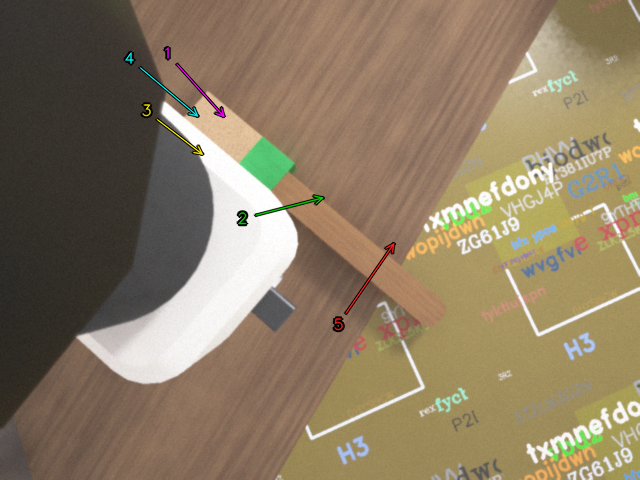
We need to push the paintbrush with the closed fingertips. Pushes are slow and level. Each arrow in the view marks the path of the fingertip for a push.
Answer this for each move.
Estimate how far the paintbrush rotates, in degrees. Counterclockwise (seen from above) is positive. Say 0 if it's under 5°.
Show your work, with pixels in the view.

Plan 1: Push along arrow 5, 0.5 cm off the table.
Center of mass: (297, 200)
Path: (346, 313) to (393, 244)
Looking along the push, its line passes 6.4 cm right of the center of mass.
Pushing on the right turns it counterclockwise.
Answer: 17
